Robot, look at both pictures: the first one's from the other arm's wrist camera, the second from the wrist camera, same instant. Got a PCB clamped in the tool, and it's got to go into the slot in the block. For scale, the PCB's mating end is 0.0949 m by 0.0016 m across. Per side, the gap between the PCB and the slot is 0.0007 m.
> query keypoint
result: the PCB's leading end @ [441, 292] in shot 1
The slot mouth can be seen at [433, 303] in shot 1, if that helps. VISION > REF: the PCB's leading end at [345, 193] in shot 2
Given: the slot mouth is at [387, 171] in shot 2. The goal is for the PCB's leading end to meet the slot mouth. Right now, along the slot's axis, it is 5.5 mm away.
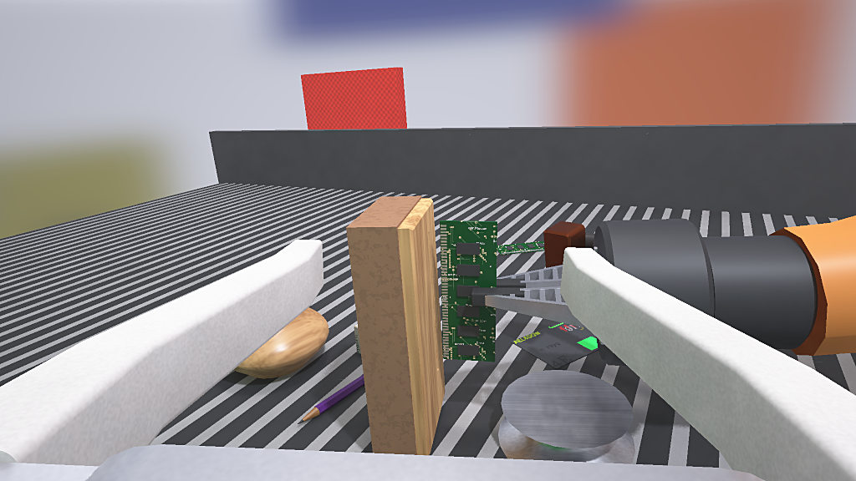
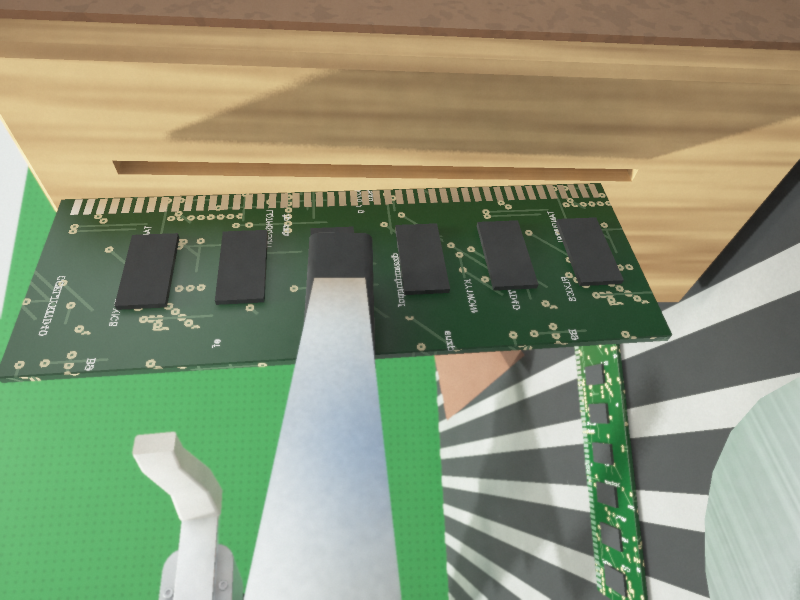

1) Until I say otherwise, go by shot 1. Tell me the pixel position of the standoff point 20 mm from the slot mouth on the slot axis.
[465, 304]
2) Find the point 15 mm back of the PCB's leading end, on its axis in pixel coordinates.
[465, 293]
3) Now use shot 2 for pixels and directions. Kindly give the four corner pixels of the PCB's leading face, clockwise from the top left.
[76, 198], [588, 182], [585, 189], [80, 205]
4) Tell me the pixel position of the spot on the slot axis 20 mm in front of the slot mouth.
[393, 254]
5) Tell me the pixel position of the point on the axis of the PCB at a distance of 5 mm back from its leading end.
[346, 213]
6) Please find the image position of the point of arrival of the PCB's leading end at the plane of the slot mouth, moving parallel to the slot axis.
[344, 172]
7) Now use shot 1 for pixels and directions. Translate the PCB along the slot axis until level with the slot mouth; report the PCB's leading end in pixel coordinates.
[432, 292]
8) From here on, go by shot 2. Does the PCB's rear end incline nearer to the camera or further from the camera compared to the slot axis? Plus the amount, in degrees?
Nearer, 0.9°
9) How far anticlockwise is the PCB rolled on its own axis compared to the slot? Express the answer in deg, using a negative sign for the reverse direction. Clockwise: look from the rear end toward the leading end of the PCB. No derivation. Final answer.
+1.2
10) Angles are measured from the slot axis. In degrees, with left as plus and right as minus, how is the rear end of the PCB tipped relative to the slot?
-2.3°
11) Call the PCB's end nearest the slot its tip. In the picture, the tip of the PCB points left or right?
left
